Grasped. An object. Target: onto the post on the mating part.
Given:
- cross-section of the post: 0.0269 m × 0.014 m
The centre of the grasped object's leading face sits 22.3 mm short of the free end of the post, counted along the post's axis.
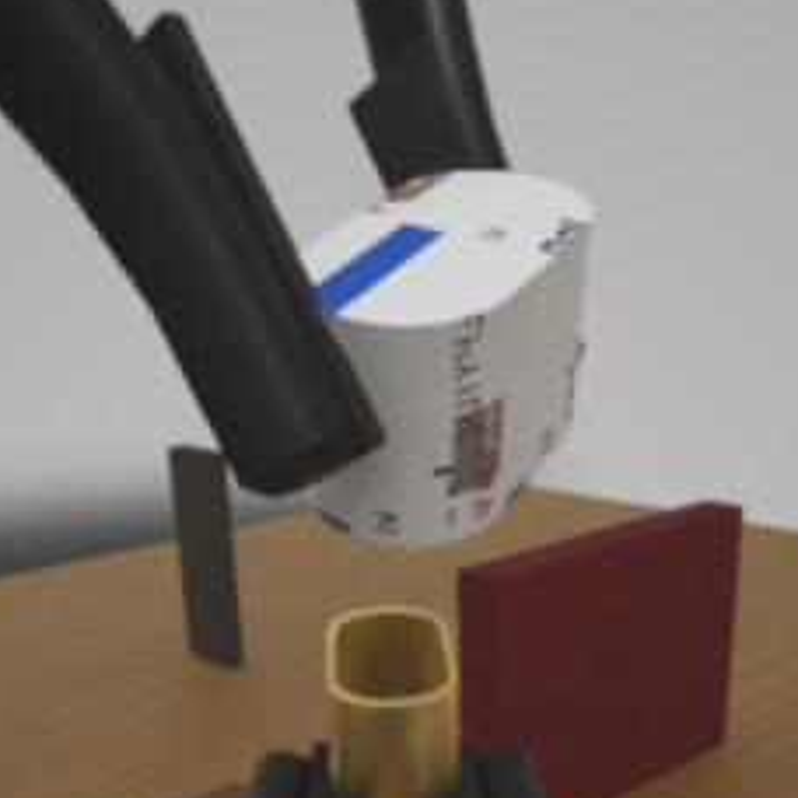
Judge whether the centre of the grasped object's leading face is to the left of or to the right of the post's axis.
Right

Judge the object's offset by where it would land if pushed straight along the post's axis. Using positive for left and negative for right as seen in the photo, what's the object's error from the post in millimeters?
-6 mm

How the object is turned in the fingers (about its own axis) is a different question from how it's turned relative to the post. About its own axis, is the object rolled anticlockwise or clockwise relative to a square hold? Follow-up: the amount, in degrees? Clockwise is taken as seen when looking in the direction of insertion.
Anticlockwise, 1°

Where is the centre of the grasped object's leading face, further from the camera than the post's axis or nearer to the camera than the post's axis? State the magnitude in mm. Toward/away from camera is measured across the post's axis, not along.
0 mm

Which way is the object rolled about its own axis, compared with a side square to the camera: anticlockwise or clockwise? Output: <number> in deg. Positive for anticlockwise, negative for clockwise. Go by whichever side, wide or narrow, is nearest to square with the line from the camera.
-30

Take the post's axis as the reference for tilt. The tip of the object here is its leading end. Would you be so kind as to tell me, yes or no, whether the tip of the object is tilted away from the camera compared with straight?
Yes

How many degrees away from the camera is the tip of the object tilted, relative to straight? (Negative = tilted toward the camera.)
20°

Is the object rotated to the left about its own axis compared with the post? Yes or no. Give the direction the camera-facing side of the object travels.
Yes

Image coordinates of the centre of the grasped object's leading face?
(443, 453)

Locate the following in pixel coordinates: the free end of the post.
(389, 652)

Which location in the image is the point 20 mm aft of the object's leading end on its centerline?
(445, 266)

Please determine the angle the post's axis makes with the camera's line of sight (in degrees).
66°

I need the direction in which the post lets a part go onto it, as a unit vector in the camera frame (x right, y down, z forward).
[0.03, 0.91, 0.42]

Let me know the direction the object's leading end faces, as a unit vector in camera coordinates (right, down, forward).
[0.03, 0.71, 0.71]

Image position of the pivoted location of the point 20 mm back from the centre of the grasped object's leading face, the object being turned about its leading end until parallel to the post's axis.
(442, 246)

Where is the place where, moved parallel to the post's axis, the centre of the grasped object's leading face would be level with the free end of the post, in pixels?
(444, 650)
